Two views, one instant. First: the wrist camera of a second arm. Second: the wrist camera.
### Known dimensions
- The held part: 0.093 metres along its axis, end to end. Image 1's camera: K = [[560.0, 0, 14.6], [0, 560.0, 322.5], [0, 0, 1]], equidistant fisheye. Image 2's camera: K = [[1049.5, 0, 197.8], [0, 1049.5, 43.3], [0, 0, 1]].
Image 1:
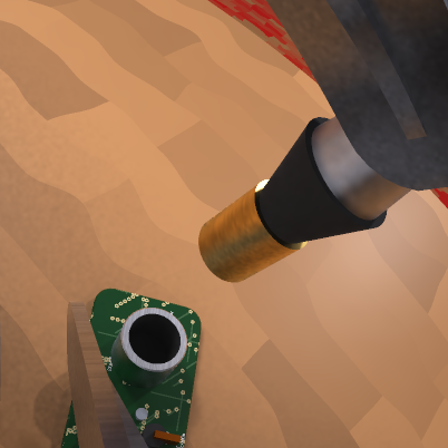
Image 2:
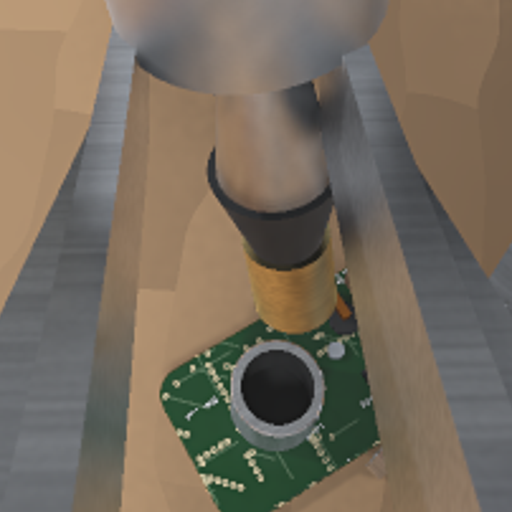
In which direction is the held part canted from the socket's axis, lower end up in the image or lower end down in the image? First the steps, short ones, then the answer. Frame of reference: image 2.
Lower end at (295, 298)
50 mm back along its center line: (265, 99)
If it were straight, that would be at (317, 181)
The difference has a component of 90.7 px up in the image
At about 6.56 px/mm, that's 90.7 / 6.56 = 13.8 mm
Its rear end leans asin(13.8 / 50) = 16° that way, so its lower end points down in the image
Answer: Down

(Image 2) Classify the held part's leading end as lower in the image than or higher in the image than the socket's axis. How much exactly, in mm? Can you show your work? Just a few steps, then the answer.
Lower end at (295, 298), socket at (277, 386)
Gap along the axis ≈ 54.1 mm
Pushed straight in, it lands at (281, 375)
Its miss has a component of 11.1 px up in the image
Scale that way ≈ 4.7 px/mm
Offset = 11.1 / 4.7 = 2.4 mm
Answer: Higher, 2.4 mm

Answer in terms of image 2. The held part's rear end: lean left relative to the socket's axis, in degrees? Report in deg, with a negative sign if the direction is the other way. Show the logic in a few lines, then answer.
Lower end at (295, 298)
50 mm back along its center line: (265, 99)
If it were straight, that would be at (317, 181)
The difference has a component of 46.9 px left
At about 7.28 px/mm, that's 46.9 / 7.28 = 6.4 mm
Its rear end leans asin(6.4 / 50) = 7° that way, so its lower end points right
Answer: 7
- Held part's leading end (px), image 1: (224, 251)
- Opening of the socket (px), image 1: (154, 338)
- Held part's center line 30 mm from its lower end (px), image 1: (325, 186)
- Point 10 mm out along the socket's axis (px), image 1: (164, 324)
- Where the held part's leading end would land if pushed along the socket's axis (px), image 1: (159, 345)
